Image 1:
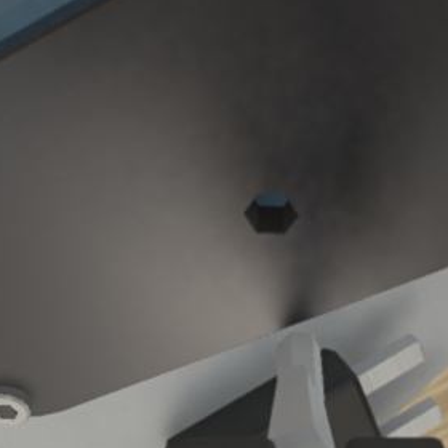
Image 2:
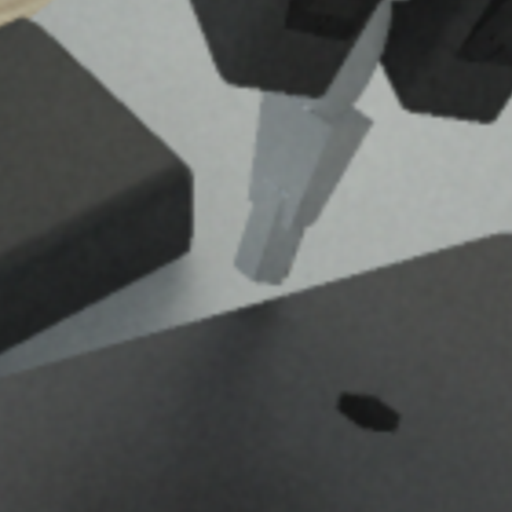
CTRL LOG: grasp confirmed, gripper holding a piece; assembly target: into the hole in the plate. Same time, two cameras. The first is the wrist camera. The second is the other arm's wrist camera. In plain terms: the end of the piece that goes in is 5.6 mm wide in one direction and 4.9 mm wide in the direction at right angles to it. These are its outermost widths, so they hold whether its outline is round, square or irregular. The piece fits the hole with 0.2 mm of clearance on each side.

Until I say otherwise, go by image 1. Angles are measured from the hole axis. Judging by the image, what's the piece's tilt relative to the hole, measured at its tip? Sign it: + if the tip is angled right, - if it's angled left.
-2°
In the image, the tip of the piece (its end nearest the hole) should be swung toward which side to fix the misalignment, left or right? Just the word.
right
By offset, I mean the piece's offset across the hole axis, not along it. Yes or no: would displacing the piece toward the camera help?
Yes
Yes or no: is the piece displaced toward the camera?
No
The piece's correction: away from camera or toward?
Toward the camera.
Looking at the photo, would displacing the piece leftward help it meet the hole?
Yes
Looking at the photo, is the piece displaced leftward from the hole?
No
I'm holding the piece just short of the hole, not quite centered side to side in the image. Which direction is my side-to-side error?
Rightward.
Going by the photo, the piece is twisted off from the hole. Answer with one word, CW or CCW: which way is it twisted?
CW
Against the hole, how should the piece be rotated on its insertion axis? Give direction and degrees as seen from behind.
Anticlockwise 5°
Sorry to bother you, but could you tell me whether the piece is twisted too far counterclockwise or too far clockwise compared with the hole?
Clockwise
